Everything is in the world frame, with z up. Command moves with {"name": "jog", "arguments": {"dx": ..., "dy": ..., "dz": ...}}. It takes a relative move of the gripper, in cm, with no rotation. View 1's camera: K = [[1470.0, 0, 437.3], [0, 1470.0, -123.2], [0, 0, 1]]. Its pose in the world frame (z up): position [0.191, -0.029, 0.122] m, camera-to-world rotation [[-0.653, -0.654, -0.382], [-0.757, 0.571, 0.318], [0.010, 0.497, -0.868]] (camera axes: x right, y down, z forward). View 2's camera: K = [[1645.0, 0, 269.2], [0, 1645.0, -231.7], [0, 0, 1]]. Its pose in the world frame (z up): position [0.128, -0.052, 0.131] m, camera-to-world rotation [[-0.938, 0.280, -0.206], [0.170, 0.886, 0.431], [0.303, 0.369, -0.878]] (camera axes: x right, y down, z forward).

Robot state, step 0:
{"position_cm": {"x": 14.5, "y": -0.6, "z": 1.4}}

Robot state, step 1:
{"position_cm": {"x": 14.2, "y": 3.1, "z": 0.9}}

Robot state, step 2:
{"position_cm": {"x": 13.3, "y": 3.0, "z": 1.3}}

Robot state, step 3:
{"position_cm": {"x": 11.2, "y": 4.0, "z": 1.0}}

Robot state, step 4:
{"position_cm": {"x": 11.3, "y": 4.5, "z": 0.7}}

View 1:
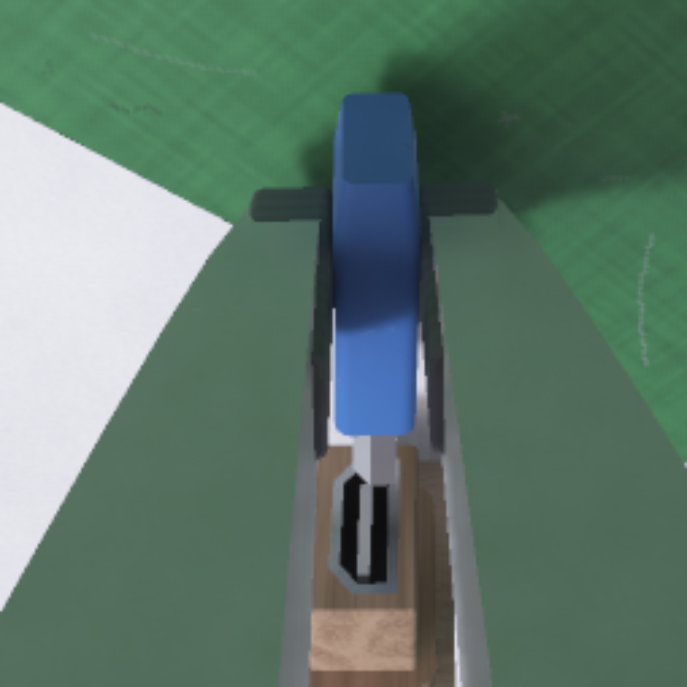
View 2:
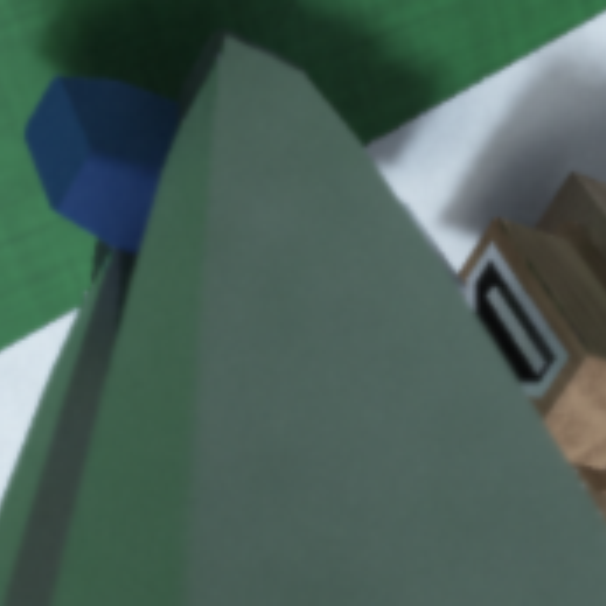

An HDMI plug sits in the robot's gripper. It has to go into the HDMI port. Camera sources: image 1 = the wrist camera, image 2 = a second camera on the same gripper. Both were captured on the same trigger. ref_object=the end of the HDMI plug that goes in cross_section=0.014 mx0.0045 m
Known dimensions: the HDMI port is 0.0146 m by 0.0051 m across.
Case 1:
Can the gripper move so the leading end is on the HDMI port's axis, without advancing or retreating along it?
{"name": "jog", "arguments": {"dx": 0.1, "dy": 0.1, "dz": 0.5}}
